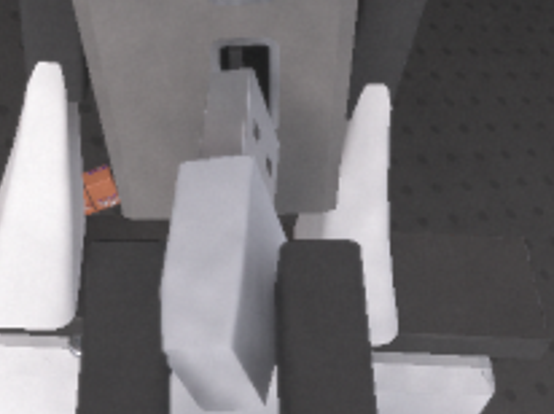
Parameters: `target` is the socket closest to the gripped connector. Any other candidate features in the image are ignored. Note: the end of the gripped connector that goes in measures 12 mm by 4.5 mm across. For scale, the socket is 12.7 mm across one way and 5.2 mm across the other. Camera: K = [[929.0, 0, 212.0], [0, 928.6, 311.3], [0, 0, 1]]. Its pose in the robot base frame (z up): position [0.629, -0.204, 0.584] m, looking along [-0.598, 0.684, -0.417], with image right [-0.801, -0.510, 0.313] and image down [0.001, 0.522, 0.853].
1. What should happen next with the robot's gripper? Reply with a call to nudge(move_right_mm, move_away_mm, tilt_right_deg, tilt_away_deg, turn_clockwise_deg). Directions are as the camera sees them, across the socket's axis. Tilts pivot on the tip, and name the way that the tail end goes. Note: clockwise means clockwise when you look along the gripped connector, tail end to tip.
nudge(0.0, 0.0, 6, 0, 14)
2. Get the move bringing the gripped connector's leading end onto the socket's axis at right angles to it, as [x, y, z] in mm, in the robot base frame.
[0.0, 0.0, 0.0]
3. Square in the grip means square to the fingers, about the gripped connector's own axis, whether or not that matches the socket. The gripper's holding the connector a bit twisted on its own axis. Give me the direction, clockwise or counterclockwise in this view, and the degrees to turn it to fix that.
Clockwise, 17°
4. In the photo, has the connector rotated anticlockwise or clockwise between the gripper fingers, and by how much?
It has rotated 17° anticlockwise between the fingers.
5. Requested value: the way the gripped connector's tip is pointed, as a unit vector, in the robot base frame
[-0.38, -0.17, -0.91]
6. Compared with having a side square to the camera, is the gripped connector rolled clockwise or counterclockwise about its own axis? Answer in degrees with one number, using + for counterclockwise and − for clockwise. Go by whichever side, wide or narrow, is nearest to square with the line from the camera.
19
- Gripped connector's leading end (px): (246, 109)
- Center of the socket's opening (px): (245, 89)
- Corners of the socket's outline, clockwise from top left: (218, 46), (270, 43), (270, 127), (224, 129)
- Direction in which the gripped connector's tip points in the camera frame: [0.10, -0.86, 0.49]
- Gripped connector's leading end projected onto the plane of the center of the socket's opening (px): (245, 89)
